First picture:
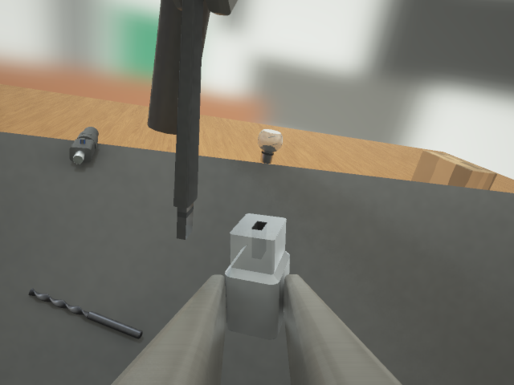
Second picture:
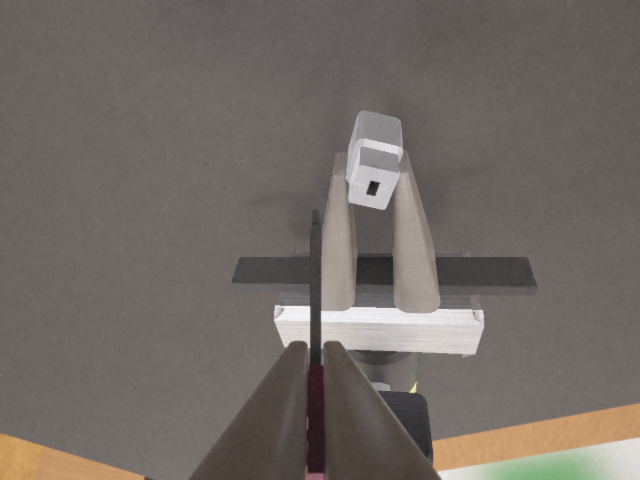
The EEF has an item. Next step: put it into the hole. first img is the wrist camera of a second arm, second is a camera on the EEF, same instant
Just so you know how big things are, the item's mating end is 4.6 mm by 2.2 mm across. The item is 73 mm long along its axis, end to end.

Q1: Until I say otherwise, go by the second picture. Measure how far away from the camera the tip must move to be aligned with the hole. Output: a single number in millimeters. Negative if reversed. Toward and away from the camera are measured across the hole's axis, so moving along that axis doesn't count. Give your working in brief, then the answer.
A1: The second picture: tip at (315, 214), hole at (372, 188)
The first picture: tip at (184, 235), hole at (259, 225)
Let g be the gap along the axis, d the offset away from the second picture's camera, and s the offset to the right in the second picture
s ≈ -16.6 mm
In the second picture it looks 8.2 mm out along the axis: 0.61 g + 0.78 d + 0.09 s = 8.2
In the first picture it looks -2.4 mm out along the axis: 0.91 g - 0.42 d - 0.06 s = -2.4
Solving: g = 1.5 mm, d = 11.3 mm
Answer: -11.3
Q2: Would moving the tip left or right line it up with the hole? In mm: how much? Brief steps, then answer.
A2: Tip at (315, 214), hole at (372, 188)
Gap along the axis ≈ 1.5 mm
Pushed straight in, it lands at (316, 211)
Its miss has a component of 54.1 px left
Scale that way ≈ 3.27 px/mm
Offset = 54.1 / 3.27 = 16.5 mm
Answer: Right, 16.5 mm
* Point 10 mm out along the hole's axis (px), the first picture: (259, 190)
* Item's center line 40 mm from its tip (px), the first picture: (191, 54)
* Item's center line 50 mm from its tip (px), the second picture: (315, 363)
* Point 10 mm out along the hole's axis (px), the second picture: (372, 210)
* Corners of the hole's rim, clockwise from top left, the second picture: (370, 180), (379, 182), (374, 195), (366, 193)
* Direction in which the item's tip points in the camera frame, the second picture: [-0.01, -0.72, 0.69]
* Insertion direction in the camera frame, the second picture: [0.10, -0.71, 0.70]
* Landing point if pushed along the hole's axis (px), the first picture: (185, 240)
